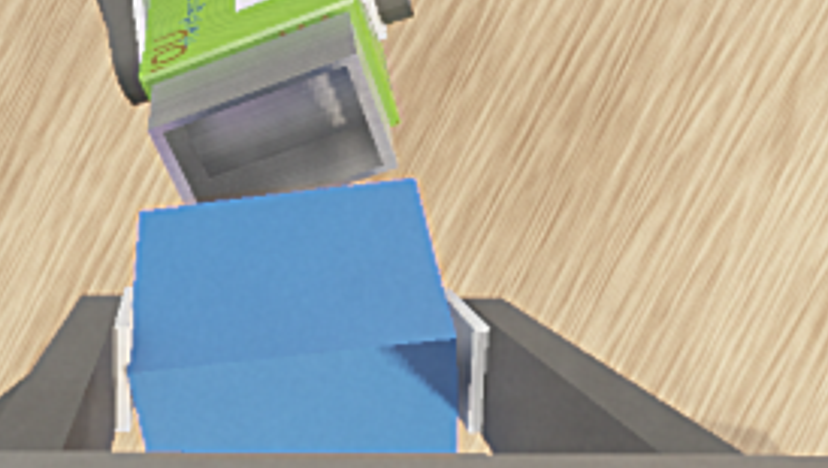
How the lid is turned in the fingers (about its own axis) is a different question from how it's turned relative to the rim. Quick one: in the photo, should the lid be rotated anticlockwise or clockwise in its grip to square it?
It should be rotated clockwise in its grip.
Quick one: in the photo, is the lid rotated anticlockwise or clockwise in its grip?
It's rotated anticlockwise in its grip.
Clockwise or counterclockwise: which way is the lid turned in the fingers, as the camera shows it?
counterclockwise
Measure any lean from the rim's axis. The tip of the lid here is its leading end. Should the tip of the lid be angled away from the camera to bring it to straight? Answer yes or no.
yes
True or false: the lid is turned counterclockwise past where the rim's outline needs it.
False
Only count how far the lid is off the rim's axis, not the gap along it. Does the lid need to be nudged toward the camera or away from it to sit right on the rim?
Toward it
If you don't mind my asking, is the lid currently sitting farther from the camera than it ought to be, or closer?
farther
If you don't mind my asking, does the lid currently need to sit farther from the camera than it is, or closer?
closer
